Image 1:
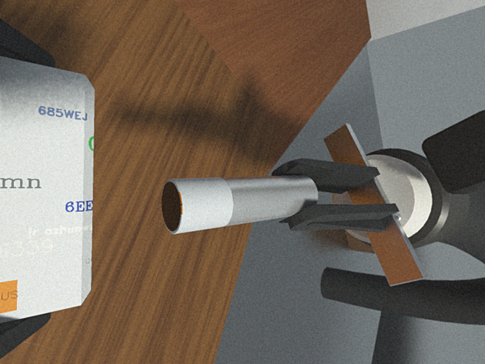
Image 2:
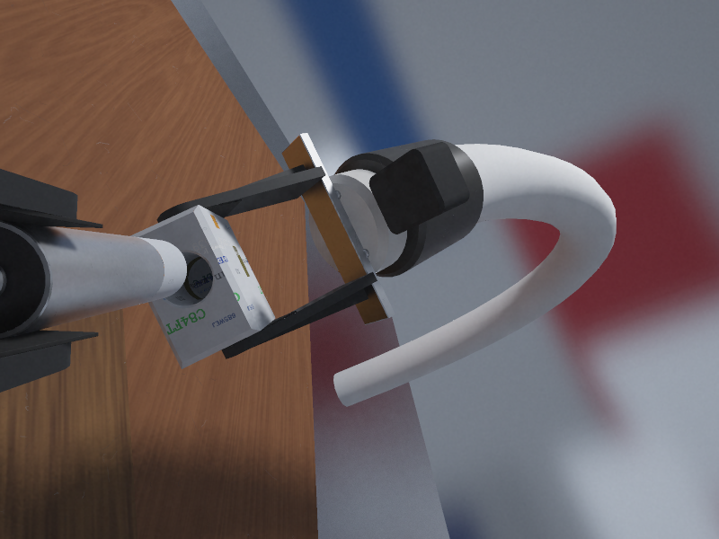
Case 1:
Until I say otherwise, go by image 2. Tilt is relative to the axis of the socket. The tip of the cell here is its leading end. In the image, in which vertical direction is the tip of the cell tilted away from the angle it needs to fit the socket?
Up
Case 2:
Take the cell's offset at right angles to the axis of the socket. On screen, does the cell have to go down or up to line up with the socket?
Down
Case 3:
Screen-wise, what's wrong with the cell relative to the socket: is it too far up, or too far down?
It's too far up on the screen.
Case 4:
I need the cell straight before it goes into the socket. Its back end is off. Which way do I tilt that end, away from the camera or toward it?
Away from the camera.
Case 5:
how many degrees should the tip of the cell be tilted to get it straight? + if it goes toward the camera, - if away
+2°
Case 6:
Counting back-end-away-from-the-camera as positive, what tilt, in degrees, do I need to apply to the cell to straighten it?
2 degrees
